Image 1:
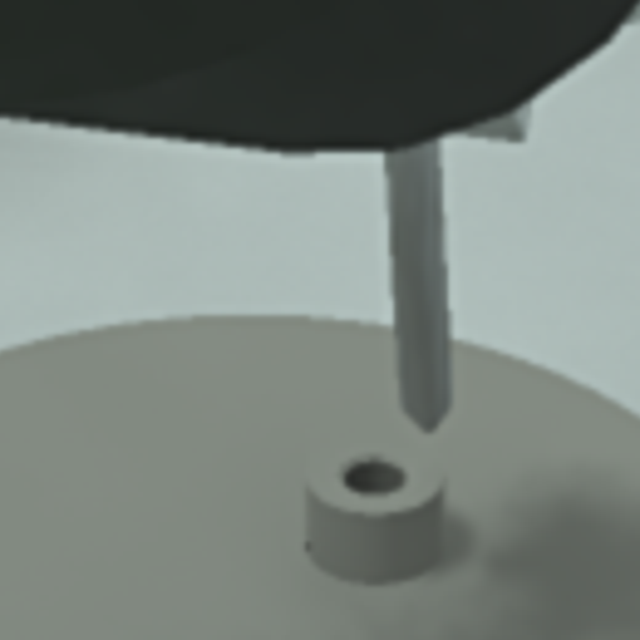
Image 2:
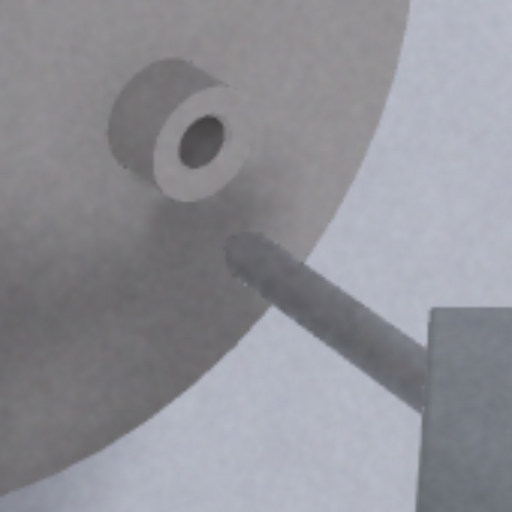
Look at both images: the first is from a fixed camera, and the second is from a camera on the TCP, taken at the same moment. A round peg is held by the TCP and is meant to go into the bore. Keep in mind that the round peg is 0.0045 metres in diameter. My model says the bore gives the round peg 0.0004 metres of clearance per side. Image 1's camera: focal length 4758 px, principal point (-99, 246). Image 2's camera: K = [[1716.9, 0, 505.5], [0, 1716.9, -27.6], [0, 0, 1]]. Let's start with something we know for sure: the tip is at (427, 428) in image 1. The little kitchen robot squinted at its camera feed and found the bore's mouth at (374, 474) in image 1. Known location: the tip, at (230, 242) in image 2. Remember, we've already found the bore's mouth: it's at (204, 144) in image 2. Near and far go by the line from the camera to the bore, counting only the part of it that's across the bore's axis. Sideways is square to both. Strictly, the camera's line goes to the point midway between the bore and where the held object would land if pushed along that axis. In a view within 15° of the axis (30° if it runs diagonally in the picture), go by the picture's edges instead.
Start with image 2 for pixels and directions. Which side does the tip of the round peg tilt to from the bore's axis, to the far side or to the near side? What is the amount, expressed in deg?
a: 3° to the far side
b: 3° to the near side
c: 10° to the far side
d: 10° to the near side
a
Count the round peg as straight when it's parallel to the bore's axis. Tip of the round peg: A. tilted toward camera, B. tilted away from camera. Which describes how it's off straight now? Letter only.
B
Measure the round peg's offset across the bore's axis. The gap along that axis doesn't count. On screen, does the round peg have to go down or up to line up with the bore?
Up
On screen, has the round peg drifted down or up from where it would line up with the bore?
Down
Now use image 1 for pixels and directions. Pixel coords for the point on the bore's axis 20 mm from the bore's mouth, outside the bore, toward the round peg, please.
(373, 272)
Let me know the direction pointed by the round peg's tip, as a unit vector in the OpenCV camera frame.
[0.11, 0.83, 0.55]
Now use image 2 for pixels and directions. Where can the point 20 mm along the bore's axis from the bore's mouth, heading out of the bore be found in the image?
(344, 232)
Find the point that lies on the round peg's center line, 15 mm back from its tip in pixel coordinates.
(330, 314)
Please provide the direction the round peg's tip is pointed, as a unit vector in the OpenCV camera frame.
[-0.68, -0.31, 0.67]
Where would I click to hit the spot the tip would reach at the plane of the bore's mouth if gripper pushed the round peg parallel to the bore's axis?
(179, 207)
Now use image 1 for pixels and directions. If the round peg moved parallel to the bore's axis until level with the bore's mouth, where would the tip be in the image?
(427, 506)
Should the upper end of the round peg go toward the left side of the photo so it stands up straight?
No
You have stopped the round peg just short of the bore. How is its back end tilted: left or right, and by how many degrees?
Left, 3°
